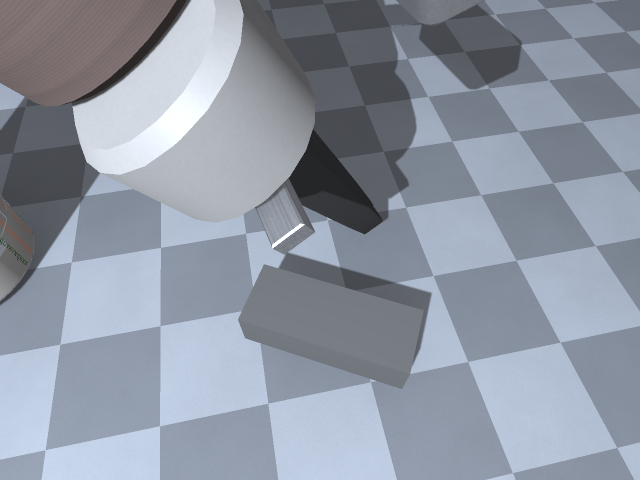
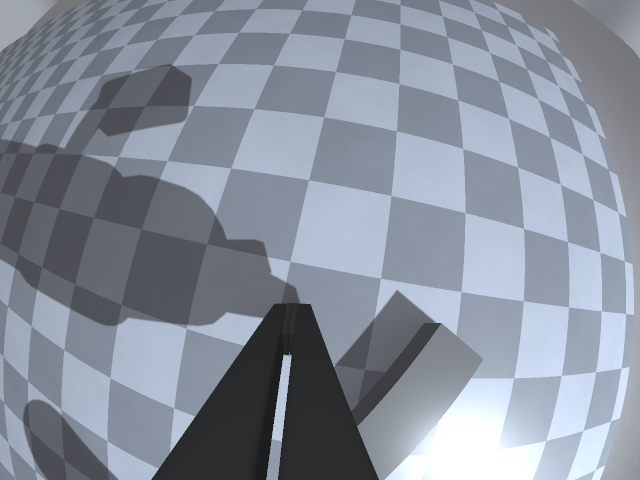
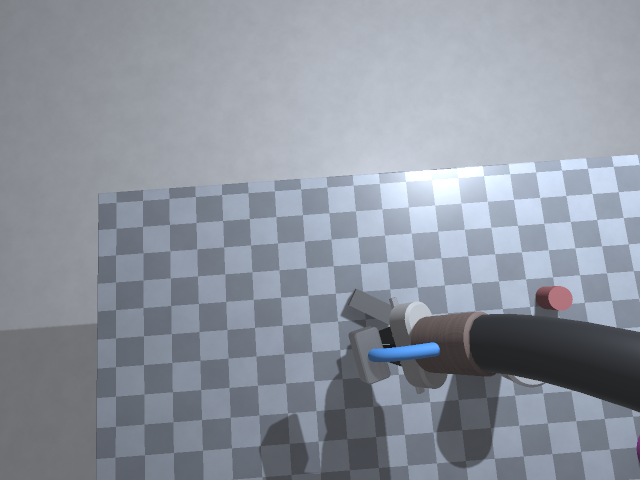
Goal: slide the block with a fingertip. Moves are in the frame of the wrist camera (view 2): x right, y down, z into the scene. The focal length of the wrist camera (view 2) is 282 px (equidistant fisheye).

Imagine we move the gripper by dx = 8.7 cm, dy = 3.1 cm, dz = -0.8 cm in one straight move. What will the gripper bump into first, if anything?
The block
